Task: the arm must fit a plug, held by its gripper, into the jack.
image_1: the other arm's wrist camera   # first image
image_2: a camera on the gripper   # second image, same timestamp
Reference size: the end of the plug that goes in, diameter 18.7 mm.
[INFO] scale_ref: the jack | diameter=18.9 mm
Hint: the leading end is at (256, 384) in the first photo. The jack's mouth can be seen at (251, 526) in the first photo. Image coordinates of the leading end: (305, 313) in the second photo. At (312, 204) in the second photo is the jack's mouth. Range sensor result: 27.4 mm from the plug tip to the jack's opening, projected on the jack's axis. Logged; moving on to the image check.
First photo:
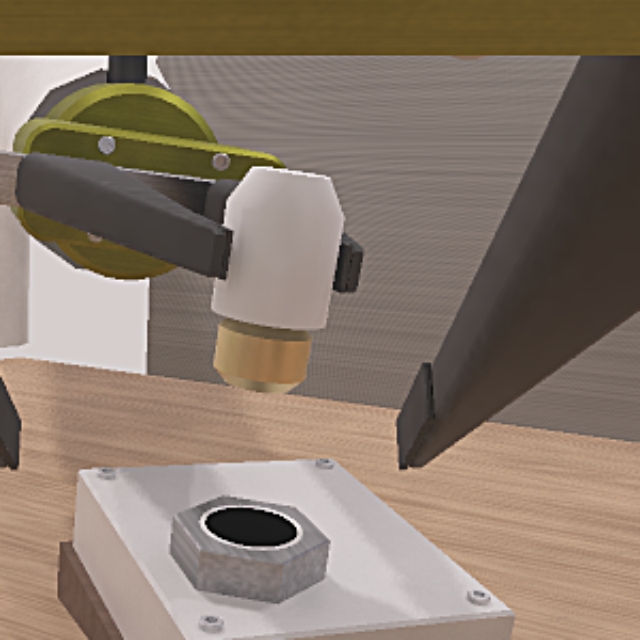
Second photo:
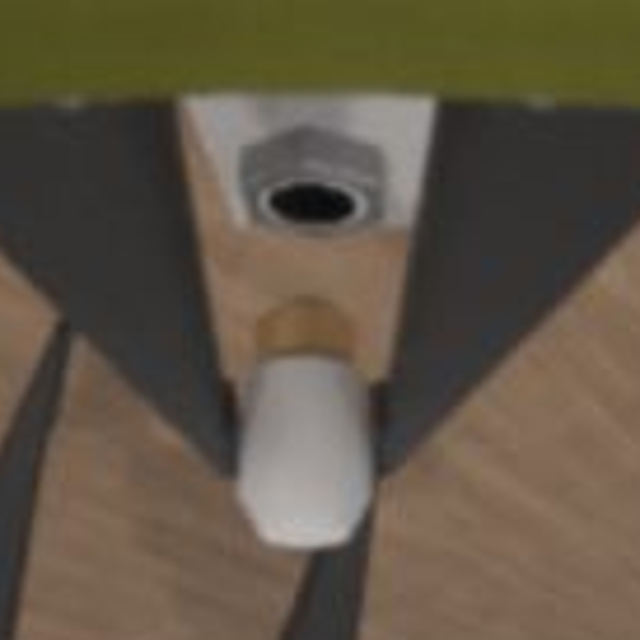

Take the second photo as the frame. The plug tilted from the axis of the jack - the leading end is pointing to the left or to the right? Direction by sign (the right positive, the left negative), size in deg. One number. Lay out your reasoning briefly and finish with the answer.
Leading end at (305, 313)
30 mm back along its center line: (305, 468)
If it were straight, that would be at (295, 470)
The difference has a component of 10.0 px to the right
At about 5.72 px/mm, that's 10.0 / 5.72 = 1.7 mm
Its back end leans asin(1.7 / 30) = 3° that way, so its leading end points to the left
Answer: -3
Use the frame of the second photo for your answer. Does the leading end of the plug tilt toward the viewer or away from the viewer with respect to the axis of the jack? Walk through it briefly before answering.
If it were straight, the plug would be seen about 67° from end-on
It's seen about 64° from end-on
Its back end leans 67 - 64 = 3° toward the viewer, so its leading end points away from the viewer
Answer: Away
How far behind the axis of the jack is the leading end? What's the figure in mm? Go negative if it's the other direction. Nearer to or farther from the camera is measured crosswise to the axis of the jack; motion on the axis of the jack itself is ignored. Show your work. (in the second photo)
The second photo: leading end at (305, 313), jack at (312, 204)
The first photo: leading end at (256, 384), jack at (251, 526)
Let g be the gap along the axis, d the offset away from the second photo's camera, and s the offset to the right in the second photo
s ≈ 0.0 mm
In the second photo it looks 20.1 mm out along the axis: 0.88 g + 0.48 d = 20.1
In the first photo it looks 28.3 mm out along the axis: 0.91 g - 0.4 d + 0.12 s = 28.3
Solving: g = 27.4 mm, d = -8.4 mm
Answer: -8.4
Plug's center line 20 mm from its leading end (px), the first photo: (272, 286)
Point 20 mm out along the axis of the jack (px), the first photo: (263, 434)
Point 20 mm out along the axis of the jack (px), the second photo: (306, 294)
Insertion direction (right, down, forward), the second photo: [0.06, -0.96, 0.27]
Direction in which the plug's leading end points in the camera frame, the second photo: [0.00, -0.94, 0.34]
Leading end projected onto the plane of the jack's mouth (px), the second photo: (313, 183)
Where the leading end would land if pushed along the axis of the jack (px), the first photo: (241, 509)
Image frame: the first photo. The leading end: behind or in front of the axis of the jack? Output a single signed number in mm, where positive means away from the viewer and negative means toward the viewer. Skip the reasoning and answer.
8.2
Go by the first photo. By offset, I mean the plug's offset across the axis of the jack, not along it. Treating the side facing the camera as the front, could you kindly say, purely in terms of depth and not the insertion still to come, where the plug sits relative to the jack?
Behind it
